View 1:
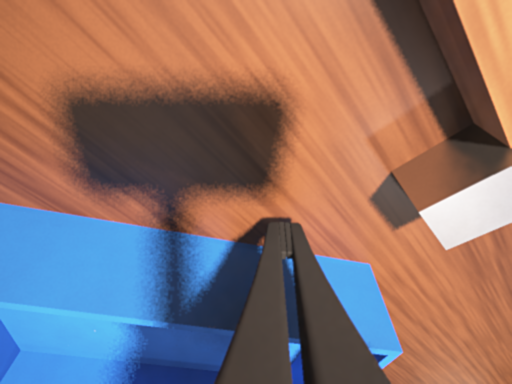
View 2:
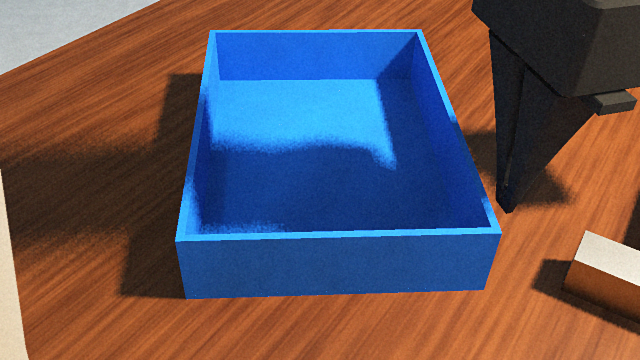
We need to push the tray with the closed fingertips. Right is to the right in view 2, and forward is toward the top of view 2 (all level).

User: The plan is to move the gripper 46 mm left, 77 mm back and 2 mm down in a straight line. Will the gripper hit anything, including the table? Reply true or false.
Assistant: true
